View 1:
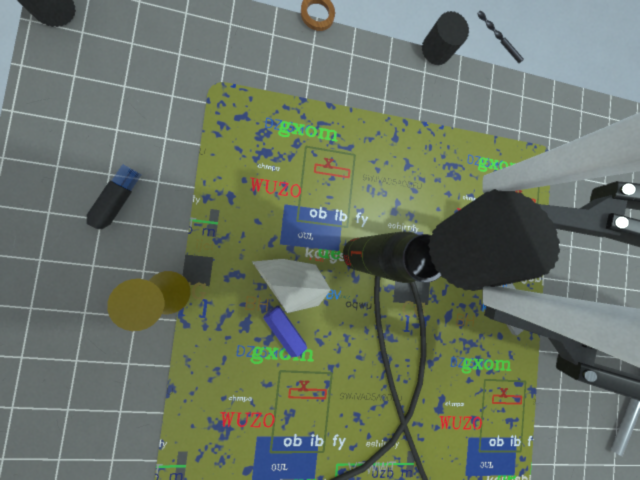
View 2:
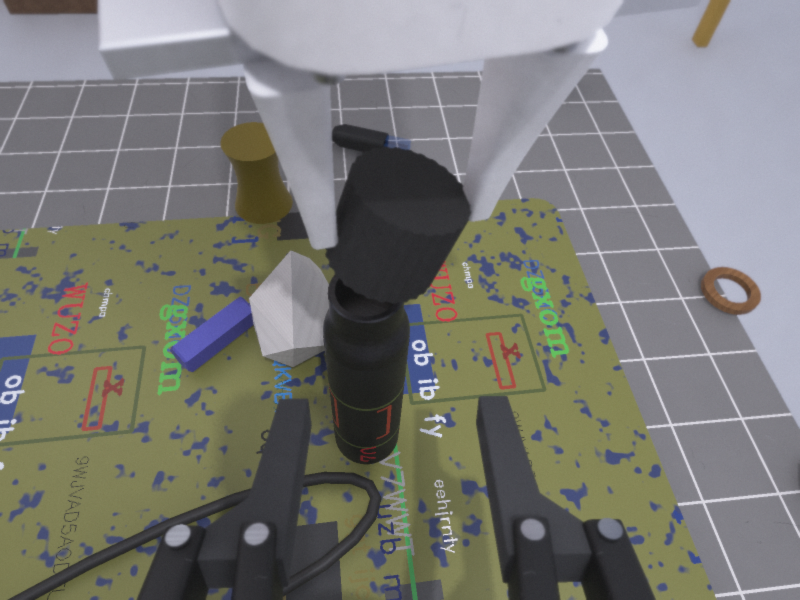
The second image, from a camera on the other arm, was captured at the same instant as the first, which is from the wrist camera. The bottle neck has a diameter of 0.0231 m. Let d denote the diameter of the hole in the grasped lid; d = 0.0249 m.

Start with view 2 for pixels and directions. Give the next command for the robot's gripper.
Tilt the grasped lid's rear end 17° left and 4° to the near side, pivoting on its leading end. Move the grasped lid 3.8 mm left and 4.0 mm to the far side. Then push it straight on.
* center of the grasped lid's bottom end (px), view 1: (464, 252)
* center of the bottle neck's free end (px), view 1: (426, 258)
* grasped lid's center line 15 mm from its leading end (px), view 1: (492, 240)
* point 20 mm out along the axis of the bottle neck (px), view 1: (454, 260)
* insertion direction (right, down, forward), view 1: [-0.15, 0.03, 0.99]
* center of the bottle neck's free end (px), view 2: (366, 290)
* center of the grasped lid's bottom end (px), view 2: (380, 258)
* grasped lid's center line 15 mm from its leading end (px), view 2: (399, 217)
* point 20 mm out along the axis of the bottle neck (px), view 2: (366, 245)
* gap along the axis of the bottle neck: 19.6 mm
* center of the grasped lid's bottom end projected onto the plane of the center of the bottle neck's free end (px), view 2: (379, 301)
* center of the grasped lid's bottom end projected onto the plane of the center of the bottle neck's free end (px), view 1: (435, 252)
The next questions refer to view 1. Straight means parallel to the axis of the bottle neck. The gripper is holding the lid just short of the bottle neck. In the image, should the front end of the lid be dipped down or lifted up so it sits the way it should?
up
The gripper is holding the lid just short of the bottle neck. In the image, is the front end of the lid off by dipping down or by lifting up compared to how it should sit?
down
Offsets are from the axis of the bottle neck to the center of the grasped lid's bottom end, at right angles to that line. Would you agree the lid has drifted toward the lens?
No
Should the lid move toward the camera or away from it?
toward
